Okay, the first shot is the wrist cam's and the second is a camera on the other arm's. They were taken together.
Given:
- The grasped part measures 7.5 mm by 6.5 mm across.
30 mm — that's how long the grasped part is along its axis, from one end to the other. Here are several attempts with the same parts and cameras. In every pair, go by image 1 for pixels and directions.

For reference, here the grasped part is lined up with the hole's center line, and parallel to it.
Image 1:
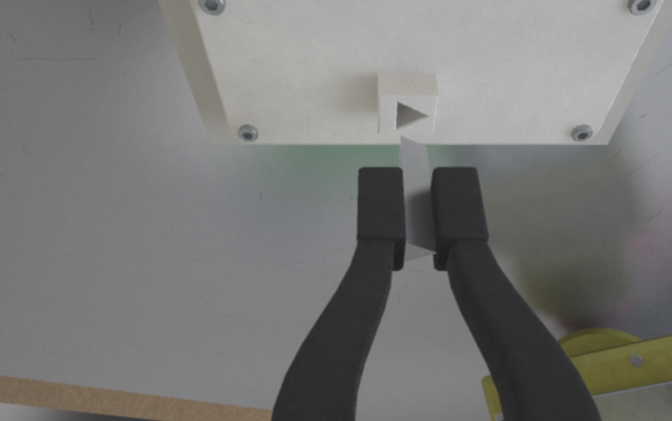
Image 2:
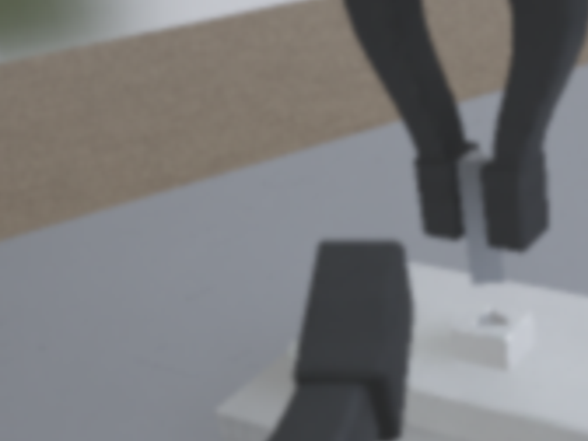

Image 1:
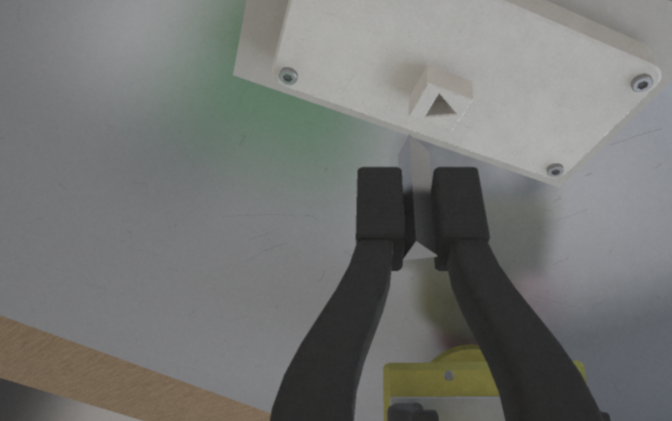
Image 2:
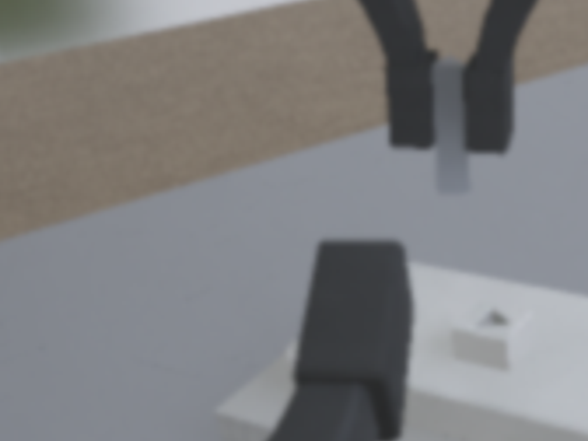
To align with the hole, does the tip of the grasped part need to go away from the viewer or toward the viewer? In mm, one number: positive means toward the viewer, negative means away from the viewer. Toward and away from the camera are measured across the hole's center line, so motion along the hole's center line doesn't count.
-11.3

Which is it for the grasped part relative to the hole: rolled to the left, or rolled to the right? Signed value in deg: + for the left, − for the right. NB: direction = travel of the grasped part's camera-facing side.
2

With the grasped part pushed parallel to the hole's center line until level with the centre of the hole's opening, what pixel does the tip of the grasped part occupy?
(415, 76)

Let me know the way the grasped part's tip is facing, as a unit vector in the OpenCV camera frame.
[0.00, -0.78, 0.62]

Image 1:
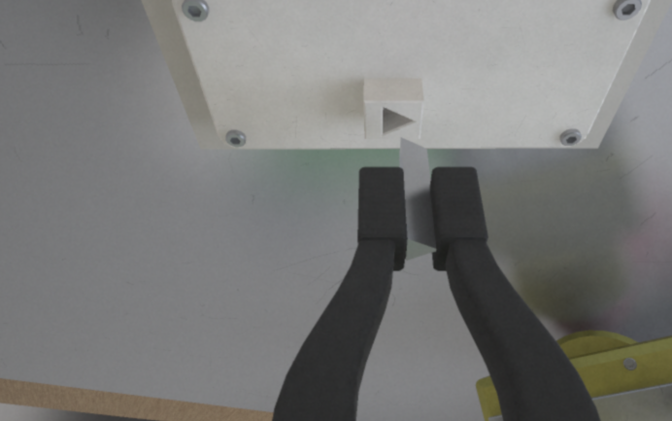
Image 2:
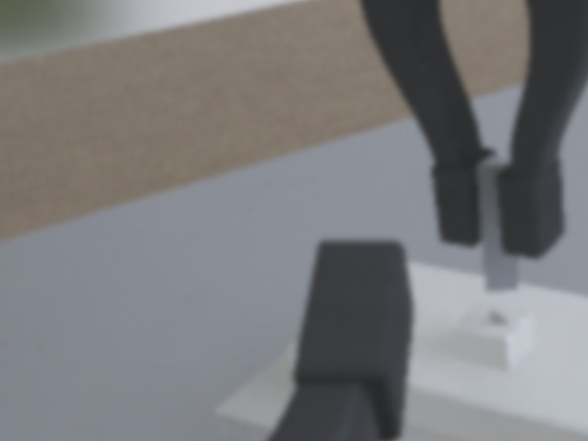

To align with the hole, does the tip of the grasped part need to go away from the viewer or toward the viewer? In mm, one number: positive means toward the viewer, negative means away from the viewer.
0.4

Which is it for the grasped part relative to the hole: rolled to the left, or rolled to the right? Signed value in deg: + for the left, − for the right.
0

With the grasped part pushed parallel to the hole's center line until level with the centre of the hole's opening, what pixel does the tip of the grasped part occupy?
(407, 122)

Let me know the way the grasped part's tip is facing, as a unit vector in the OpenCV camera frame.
[-0.01, -0.75, 0.67]

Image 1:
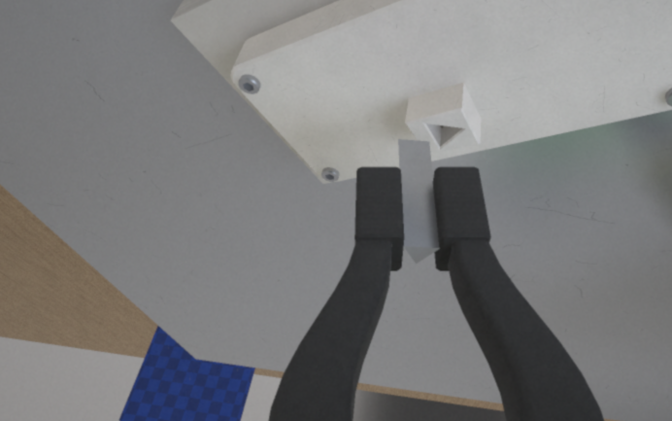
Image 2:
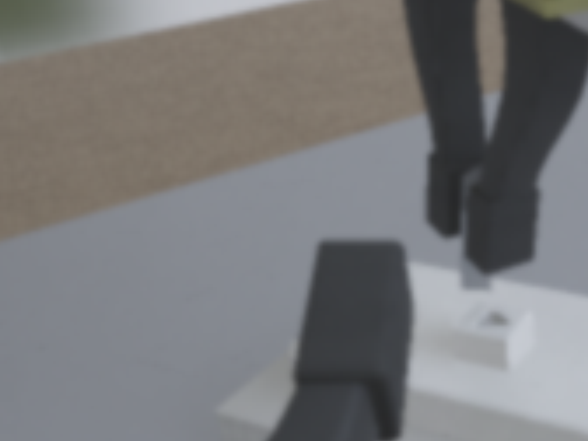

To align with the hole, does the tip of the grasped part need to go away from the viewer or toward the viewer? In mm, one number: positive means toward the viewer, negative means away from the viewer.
-0.9

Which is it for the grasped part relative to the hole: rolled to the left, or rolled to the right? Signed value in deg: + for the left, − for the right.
-4

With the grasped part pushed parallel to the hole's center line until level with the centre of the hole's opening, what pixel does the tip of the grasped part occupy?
(414, 129)

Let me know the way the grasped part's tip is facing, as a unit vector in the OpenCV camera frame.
[0.00, -0.78, 0.62]

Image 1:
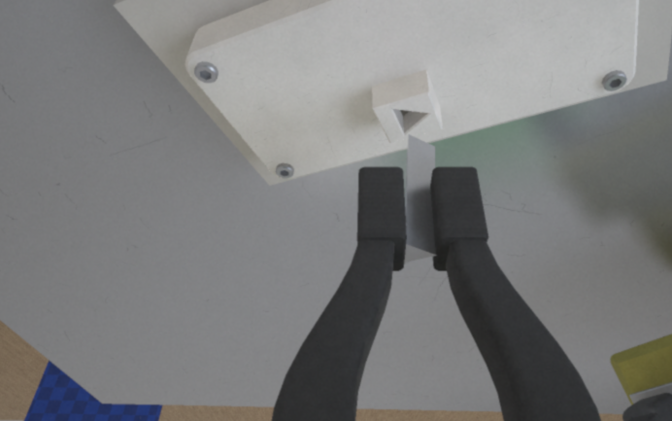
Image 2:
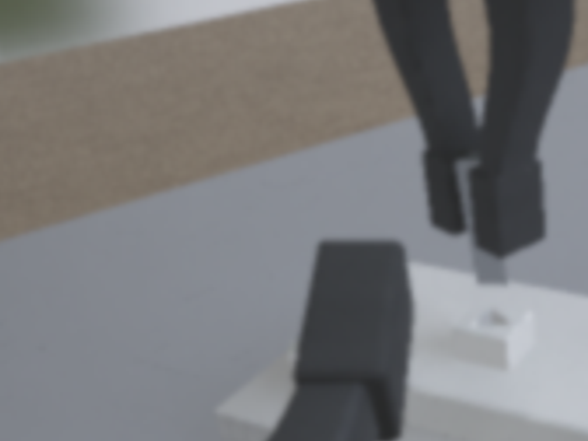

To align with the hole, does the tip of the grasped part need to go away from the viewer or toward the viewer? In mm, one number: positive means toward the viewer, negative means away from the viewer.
-1.0

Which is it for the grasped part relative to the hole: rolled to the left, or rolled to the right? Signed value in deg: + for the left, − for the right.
-21

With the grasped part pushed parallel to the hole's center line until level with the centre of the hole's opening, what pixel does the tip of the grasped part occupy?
(414, 116)

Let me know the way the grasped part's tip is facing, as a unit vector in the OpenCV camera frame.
[0.06, -0.80, 0.60]
